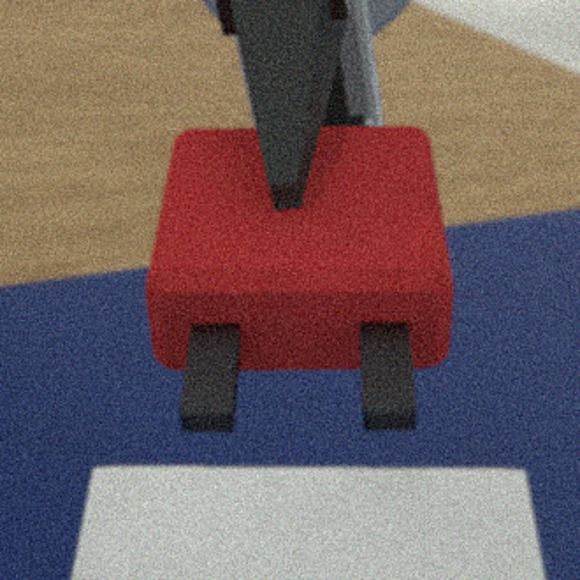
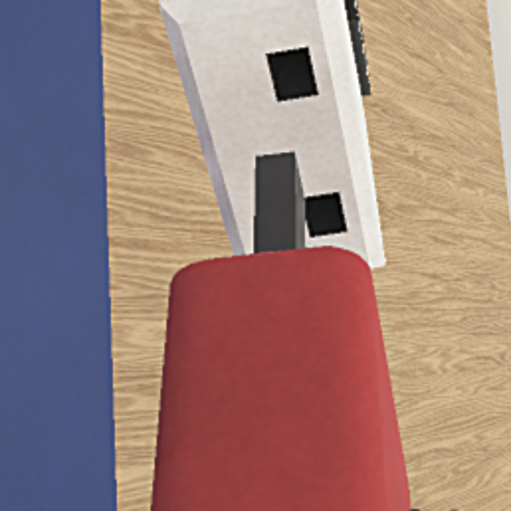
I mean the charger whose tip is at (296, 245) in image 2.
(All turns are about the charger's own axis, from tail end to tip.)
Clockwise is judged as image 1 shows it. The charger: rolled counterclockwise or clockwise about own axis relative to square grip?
Clockwise
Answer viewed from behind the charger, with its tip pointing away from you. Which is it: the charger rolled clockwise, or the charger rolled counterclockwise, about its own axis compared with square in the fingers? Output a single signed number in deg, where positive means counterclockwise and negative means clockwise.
8
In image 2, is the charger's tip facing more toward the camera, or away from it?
Away
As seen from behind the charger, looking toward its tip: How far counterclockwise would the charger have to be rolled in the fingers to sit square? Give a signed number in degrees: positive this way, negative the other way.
-8
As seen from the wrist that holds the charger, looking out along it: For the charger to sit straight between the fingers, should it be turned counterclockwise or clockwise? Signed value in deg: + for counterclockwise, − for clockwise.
-8
